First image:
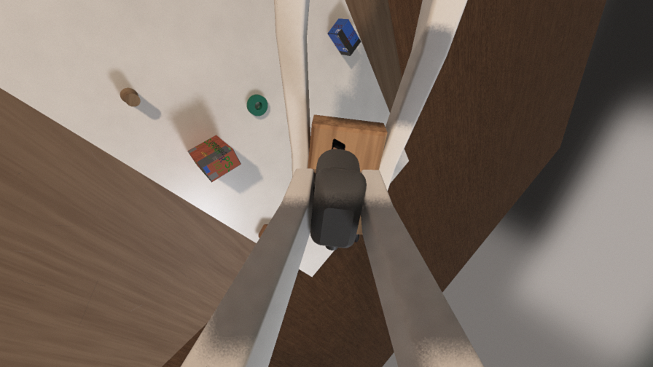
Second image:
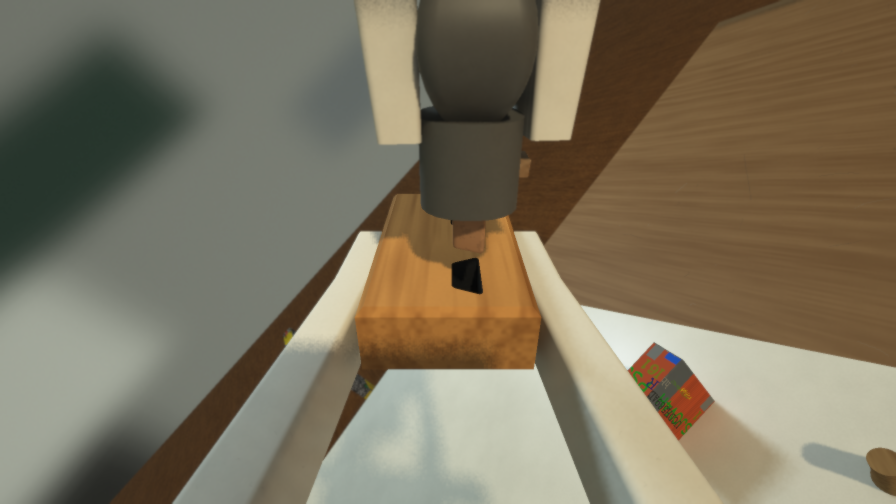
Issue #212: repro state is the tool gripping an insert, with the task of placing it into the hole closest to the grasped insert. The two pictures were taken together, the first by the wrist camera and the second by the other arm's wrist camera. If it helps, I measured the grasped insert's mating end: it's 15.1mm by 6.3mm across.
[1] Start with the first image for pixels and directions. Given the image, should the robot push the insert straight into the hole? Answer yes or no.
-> Yes. It's lined up and straight, so push it straight in.
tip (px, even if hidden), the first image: x=337, y=161
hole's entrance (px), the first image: x=337, y=153
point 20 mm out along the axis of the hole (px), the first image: x=337, y=171
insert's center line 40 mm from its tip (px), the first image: x=336, y=210
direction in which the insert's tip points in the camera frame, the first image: [0.04, -0.51, 0.86]
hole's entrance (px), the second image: x=466, y=274
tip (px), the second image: x=467, y=237
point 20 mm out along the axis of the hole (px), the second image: x=468, y=192
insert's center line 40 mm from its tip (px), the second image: x=472, y=26
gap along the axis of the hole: 10 mm
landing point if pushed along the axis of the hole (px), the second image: x=466, y=274
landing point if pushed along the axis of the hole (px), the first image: x=337, y=153
